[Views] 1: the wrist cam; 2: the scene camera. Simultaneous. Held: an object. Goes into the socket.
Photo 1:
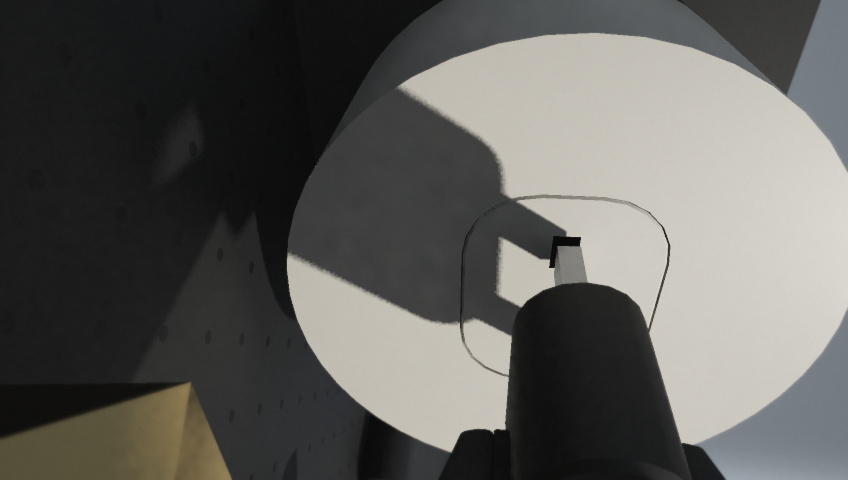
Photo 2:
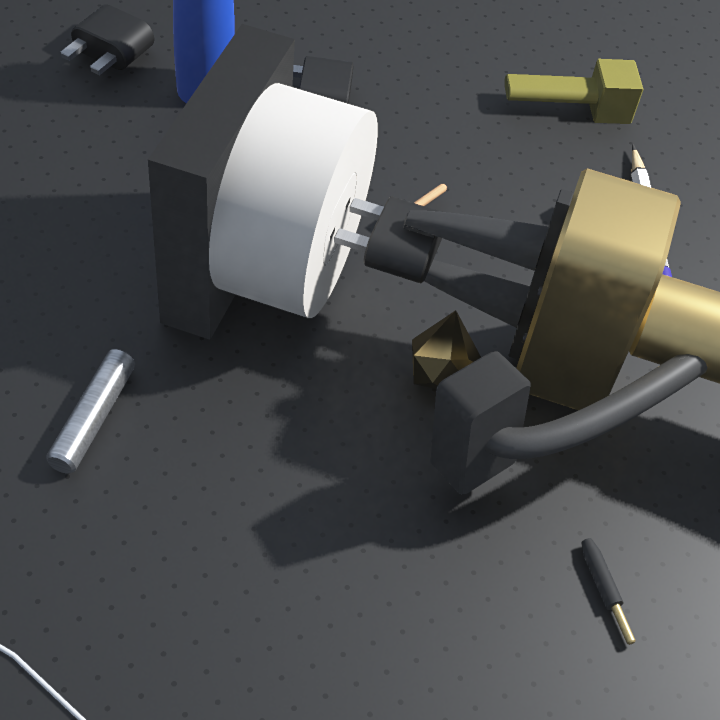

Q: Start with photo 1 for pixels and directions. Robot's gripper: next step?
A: It's lined up and straight, so push it straight in.
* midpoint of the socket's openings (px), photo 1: (557,299)
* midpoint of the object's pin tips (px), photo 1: (560,306)
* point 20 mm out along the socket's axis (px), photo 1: (567,382)
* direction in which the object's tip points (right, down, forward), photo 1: [0.10, -0.57, 0.81]
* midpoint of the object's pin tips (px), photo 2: (343,219)
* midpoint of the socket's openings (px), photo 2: (340,219)
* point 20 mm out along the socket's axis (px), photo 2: (379,231)
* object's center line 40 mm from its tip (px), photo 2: (422,244)
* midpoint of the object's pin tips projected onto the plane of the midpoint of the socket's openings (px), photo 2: (340,218)
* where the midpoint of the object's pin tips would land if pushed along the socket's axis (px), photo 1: (559,299)

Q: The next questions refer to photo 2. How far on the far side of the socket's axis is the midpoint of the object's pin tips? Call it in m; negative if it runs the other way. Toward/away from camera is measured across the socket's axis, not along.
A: -0.0003
